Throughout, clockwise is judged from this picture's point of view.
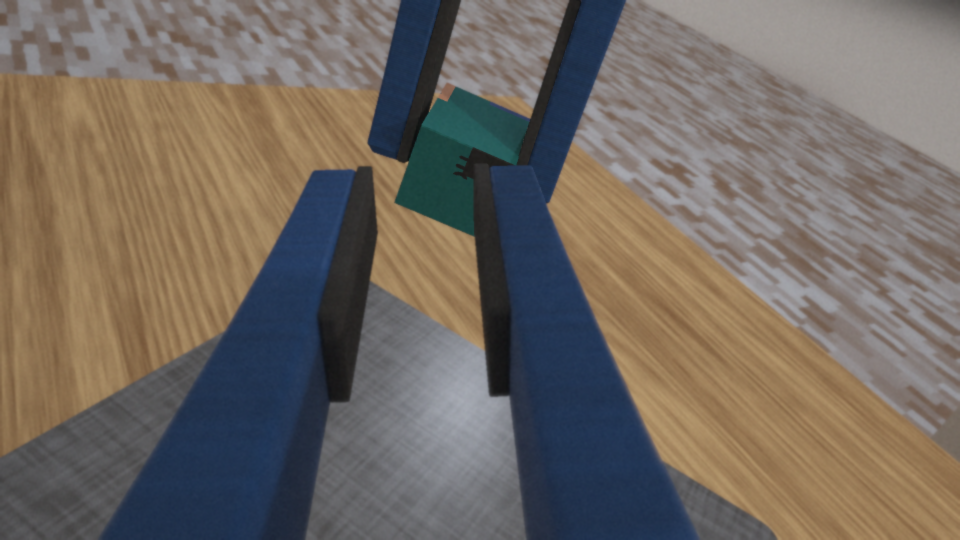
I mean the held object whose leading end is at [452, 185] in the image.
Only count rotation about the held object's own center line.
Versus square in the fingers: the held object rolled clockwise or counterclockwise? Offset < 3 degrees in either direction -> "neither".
Clockwise
